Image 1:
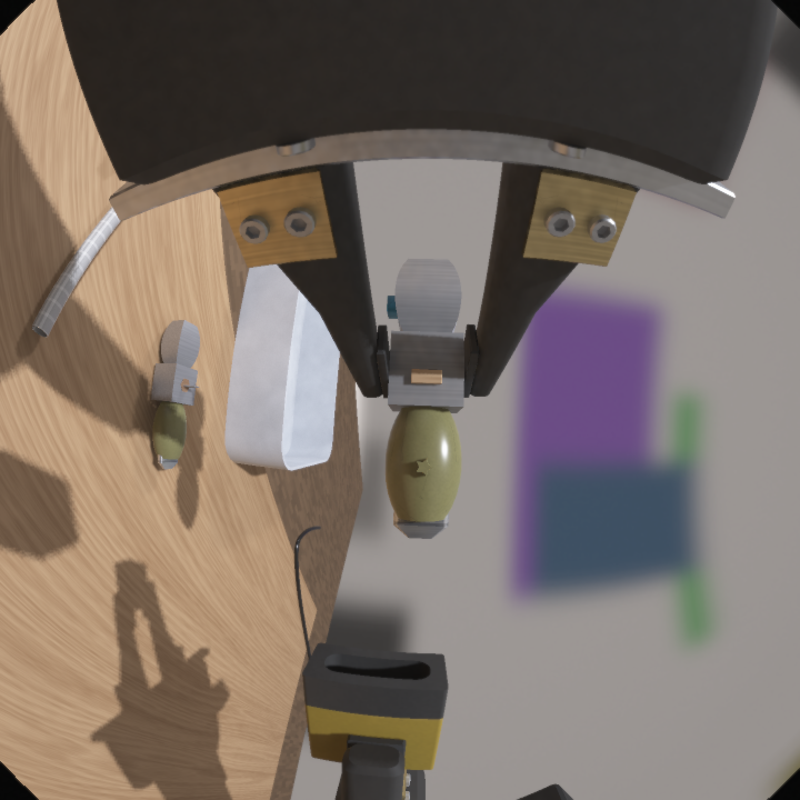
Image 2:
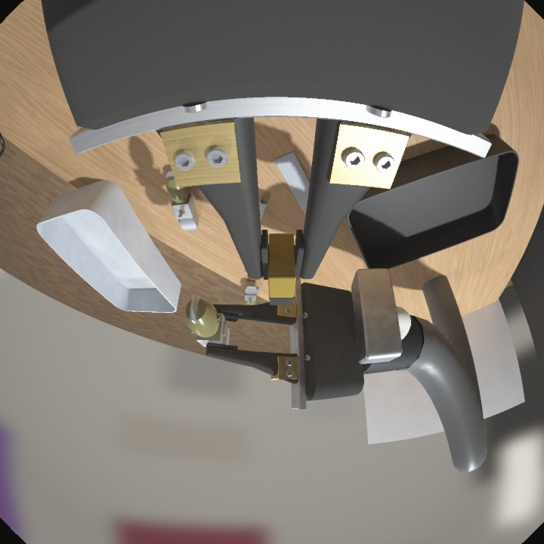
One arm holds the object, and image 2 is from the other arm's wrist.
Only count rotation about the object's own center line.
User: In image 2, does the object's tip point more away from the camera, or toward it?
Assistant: toward
